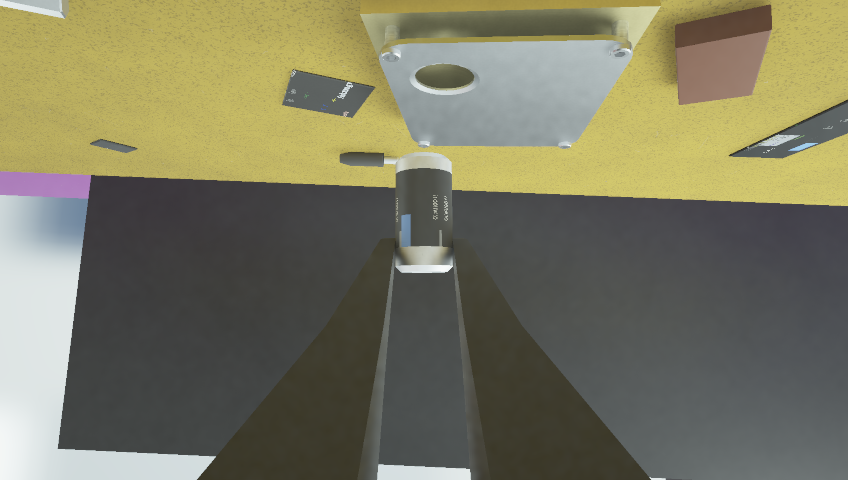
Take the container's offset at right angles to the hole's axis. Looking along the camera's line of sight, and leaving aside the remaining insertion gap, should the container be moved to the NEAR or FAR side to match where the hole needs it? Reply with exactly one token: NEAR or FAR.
NEAR
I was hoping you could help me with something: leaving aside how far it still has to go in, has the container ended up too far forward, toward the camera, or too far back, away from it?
back
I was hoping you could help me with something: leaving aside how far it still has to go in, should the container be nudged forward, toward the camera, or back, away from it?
forward
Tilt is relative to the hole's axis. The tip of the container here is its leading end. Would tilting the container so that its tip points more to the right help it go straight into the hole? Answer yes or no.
yes
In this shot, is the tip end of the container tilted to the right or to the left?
It's tilted to the left.
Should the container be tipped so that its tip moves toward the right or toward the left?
Its tip should move toward the right.
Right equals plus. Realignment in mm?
7 mm
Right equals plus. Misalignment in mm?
-7 mm
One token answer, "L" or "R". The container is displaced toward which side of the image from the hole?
L
